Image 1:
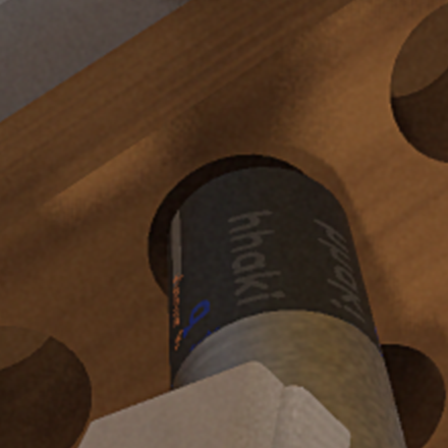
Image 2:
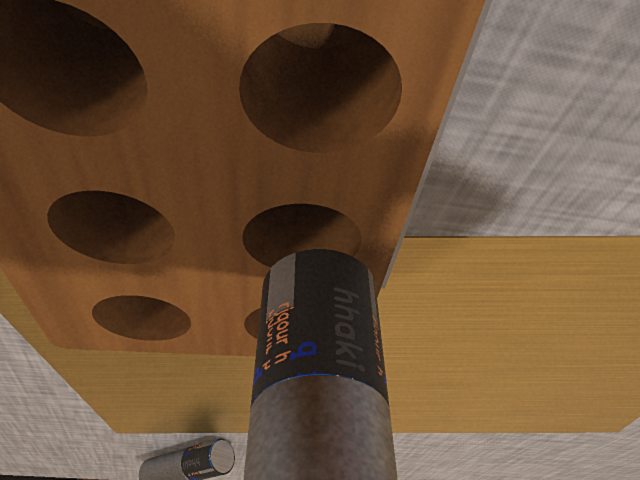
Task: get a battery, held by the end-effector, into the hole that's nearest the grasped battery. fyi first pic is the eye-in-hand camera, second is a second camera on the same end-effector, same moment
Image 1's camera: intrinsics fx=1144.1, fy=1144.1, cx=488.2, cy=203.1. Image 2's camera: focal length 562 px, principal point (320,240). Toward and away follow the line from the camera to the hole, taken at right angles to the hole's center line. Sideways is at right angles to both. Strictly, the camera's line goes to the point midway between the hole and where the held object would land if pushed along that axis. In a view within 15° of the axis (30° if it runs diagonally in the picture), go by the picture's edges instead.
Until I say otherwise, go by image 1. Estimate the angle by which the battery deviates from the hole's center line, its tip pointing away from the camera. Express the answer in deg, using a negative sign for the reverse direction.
-2
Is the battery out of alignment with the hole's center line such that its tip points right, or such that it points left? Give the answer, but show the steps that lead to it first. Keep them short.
Tip at (260,242)
20 mm back along its center line: (275,352)
If it were straight, that would be at (313,326)
The difference has a component of 45.6 px left
At about 9.97 px/mm, that's 45.6 / 9.97 = 4.6 mm
Its tail end leans asin(4.6 / 20) = 13° that way, so its tip points right
So: right
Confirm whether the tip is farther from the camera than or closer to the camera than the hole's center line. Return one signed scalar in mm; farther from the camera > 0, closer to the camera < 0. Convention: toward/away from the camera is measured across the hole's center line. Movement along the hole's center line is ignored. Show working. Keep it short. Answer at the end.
Image 1: tip at (260,242), hole at (241,239)
Image 2: tip at (319,289), hole at (302,241)
Let g be the gap along the axis, d the offset away from image 1's camera, and s the offset to the right in image 1
s ≈ 1.7 mm
In image 1 it looks 1.5 mm out along the axis: 0.5 g + 0.87 d - 0.01 s = 1.5
In image 2 it looks 8.9 mm out along the axis: 0.81 g - 0.08 d + 0.58 s = 8.9
Solving: g = 9.4 mm, d = -3.7 mm
So: -3.7
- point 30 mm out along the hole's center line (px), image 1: (315,363)
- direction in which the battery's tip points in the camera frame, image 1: [-0.24, -0.53, 0.81]
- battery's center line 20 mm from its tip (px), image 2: (319,380)
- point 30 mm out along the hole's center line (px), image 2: (298,392)
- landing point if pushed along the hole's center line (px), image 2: (319,248)
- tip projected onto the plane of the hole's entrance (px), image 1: (240,210)
